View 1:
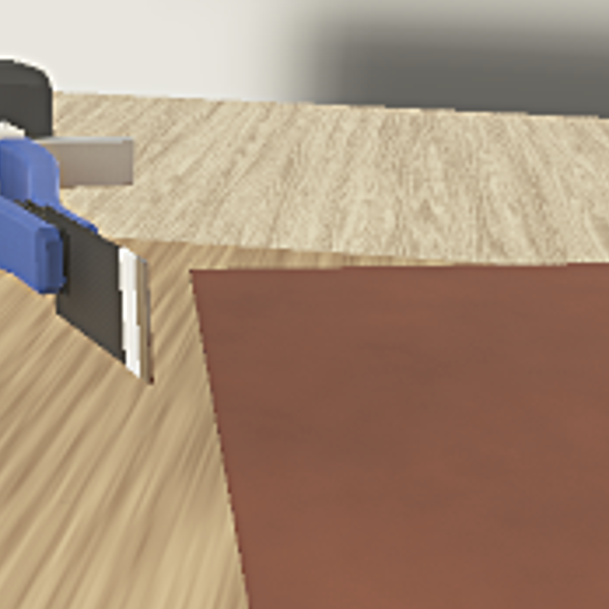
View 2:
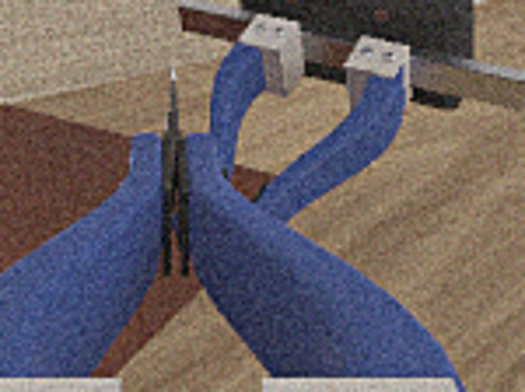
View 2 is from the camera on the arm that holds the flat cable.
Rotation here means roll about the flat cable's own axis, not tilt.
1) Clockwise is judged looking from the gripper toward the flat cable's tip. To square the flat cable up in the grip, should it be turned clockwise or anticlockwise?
Anticlockwise
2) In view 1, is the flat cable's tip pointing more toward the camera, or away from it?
Toward
